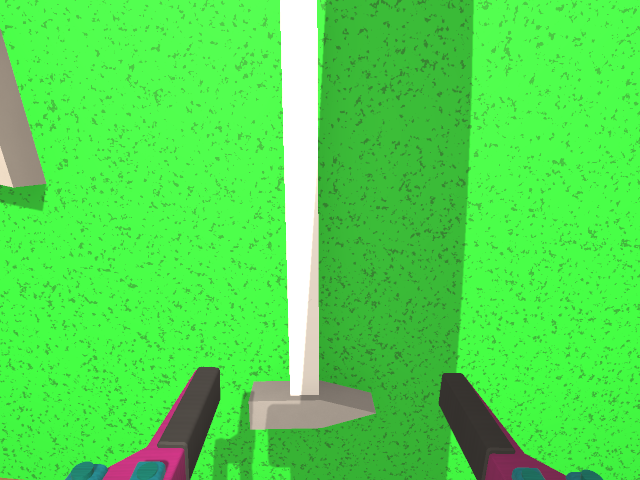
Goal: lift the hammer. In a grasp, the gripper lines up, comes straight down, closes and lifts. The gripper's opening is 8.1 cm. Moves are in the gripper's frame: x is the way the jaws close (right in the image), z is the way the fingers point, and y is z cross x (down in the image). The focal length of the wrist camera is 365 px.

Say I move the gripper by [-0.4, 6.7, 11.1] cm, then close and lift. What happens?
It's held firmly, and lifts cleanly.

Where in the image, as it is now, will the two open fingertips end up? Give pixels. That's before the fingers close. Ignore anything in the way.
[255, 370] and [370, 373]
